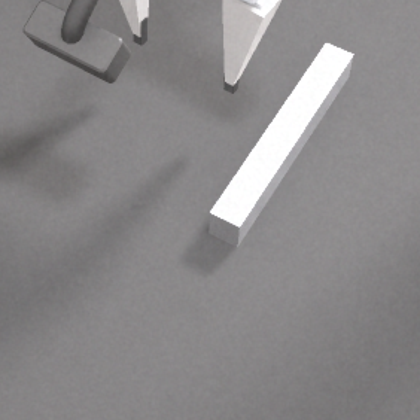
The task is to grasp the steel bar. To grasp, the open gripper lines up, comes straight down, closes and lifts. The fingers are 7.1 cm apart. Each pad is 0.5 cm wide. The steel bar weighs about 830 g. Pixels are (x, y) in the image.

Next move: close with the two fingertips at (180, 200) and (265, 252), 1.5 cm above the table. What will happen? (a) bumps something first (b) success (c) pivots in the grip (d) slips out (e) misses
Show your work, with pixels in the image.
Way in: clear.
The fingers overlap it by 1.1 cm from their tips.
Width at the pads: 2.2 cm
Once gripped, the pads press on it head-on.
Weight: about 830 g
Center of mass: (284, 140), 8.9 cm horizontally from the middle of where it's gripped
That's more twist than the pads can resist.
Answer: c
